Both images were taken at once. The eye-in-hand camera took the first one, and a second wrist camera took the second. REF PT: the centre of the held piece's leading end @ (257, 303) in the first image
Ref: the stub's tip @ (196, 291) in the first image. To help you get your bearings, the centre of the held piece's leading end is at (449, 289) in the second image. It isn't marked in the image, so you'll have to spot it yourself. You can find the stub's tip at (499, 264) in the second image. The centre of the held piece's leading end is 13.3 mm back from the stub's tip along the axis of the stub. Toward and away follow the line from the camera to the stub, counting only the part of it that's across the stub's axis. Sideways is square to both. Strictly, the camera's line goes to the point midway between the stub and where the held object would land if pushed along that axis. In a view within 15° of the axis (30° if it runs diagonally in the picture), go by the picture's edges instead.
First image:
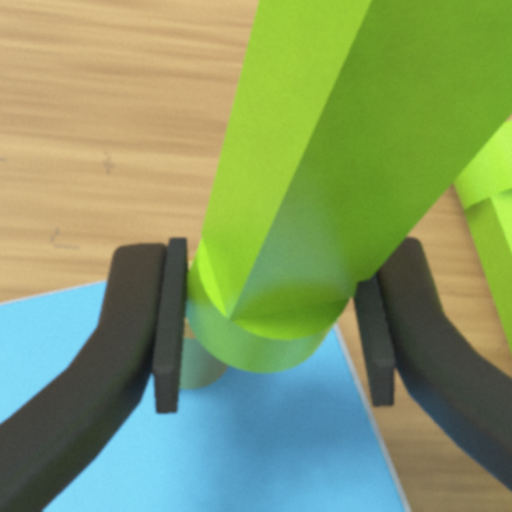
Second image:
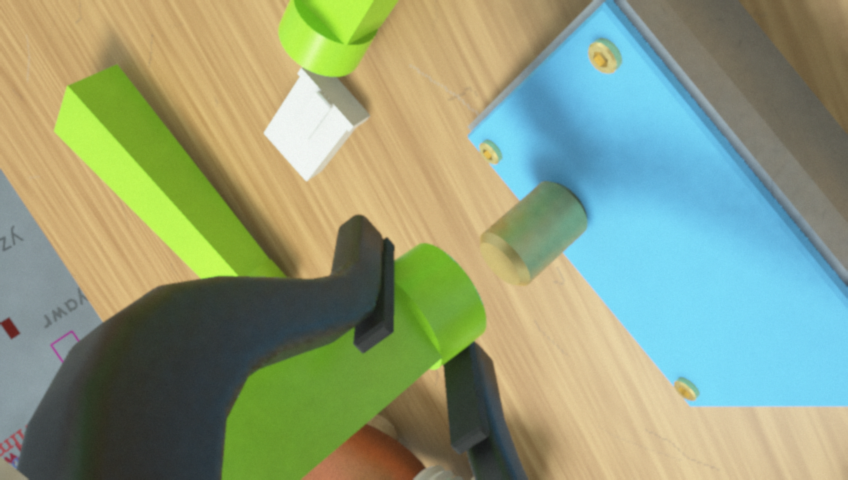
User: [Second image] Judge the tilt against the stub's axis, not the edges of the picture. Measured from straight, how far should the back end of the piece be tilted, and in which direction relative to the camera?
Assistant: 5.2°, away from the camera
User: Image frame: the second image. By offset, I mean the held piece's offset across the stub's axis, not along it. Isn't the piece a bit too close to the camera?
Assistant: Yes
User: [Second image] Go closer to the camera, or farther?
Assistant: Farther.
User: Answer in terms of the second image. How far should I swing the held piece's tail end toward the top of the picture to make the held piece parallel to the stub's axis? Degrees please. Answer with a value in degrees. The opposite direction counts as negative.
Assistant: -5.6
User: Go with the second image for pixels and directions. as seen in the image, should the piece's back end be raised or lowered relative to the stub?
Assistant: it should be lowered.
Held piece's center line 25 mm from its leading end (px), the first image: (316, 190)
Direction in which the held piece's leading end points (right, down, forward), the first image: [-0.24, 0.53, 0.81]
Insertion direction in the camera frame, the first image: [-0.12, 0.58, 0.81]
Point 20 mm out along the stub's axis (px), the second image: (415, 339)
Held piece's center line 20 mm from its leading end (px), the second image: (347, 362)
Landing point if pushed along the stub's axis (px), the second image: (508, 237)
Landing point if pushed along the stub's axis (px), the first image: (246, 355)
